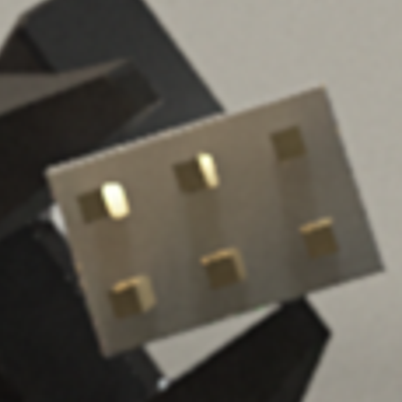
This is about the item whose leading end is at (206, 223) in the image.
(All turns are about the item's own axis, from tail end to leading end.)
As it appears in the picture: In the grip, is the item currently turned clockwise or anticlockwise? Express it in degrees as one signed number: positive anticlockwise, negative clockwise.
-18

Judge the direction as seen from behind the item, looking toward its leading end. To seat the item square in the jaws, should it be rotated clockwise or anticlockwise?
Clockwise

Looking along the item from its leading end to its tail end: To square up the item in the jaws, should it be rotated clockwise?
No
